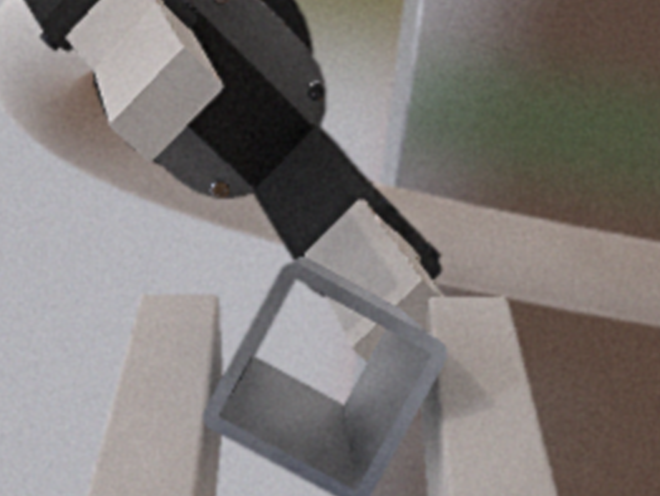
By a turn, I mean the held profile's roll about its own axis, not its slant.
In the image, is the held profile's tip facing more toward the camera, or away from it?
Away

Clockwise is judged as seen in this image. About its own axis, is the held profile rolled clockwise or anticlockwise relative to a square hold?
Clockwise
